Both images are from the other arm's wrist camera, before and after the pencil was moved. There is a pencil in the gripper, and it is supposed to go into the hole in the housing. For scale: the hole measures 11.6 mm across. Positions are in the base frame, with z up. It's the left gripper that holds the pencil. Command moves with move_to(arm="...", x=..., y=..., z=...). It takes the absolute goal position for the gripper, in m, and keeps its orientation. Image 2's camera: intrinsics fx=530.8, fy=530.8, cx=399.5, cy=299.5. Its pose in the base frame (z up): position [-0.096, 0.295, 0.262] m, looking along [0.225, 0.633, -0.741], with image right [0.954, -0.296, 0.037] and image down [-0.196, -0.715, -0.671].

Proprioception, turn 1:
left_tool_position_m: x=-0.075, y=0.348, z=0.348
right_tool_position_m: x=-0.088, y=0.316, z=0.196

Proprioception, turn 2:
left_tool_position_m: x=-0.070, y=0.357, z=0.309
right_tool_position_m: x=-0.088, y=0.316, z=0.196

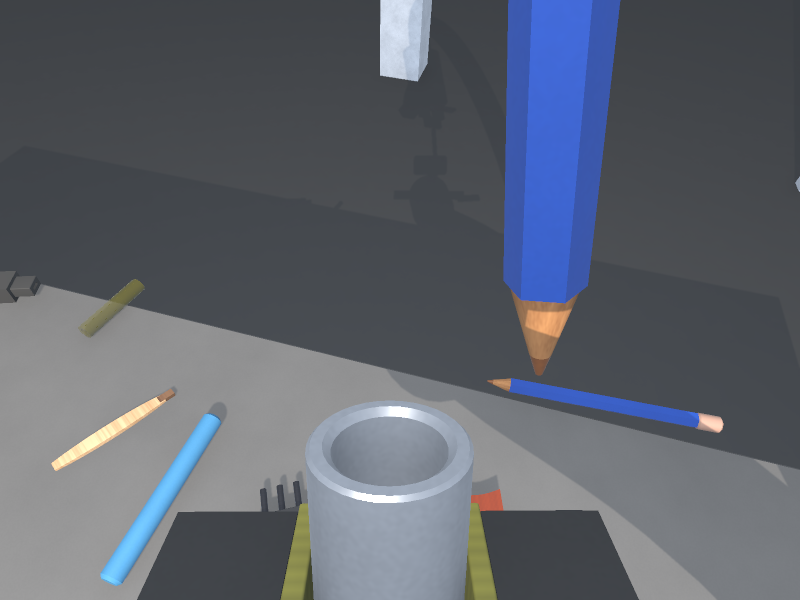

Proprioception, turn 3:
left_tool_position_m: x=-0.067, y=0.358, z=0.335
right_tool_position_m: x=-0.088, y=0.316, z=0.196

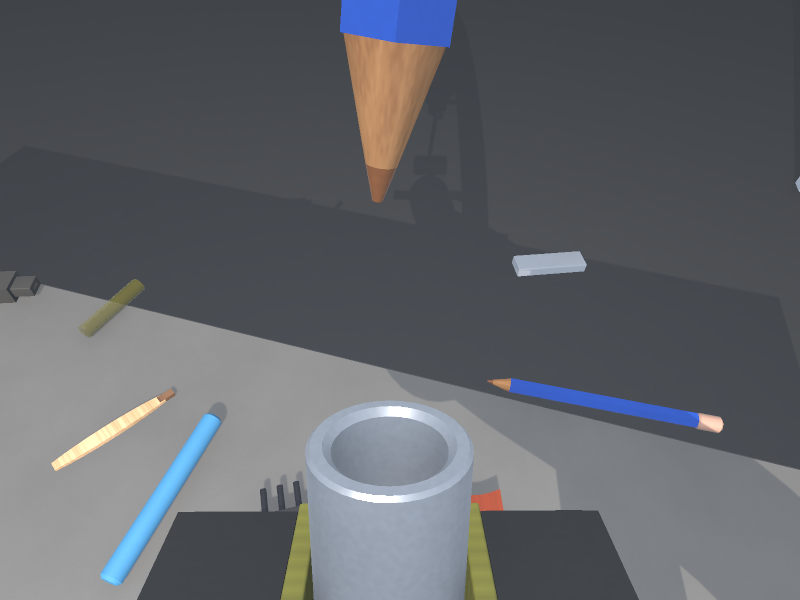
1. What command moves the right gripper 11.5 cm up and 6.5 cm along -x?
move_to(arm="right", x=-0.153, y=0.316, z=0.311)
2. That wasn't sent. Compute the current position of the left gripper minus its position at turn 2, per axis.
x=0.003, y=0.001, z=0.026
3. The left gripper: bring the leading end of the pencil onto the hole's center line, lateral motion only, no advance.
move_to(arm="left", x=-0.066, y=0.356, z=0.336)
